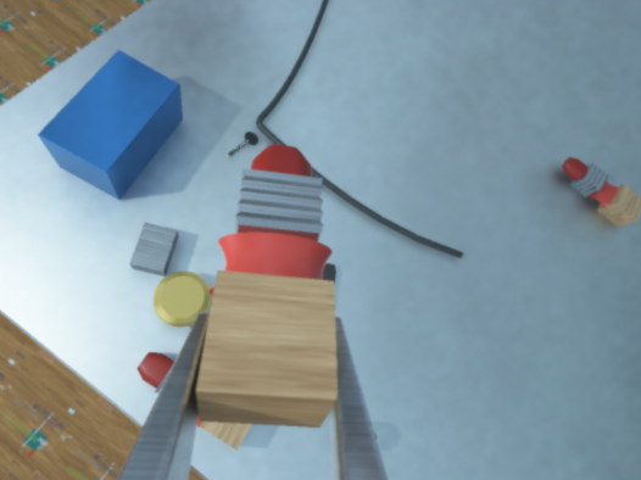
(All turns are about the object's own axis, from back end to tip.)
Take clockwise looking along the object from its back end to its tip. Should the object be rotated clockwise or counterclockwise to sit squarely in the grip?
Counterclockwise
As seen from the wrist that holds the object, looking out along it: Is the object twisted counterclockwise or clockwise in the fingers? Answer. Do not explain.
Clockwise
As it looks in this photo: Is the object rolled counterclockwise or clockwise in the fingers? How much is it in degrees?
7° clockwise
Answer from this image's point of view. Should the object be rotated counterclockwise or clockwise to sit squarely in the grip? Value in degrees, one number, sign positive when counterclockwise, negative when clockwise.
+7
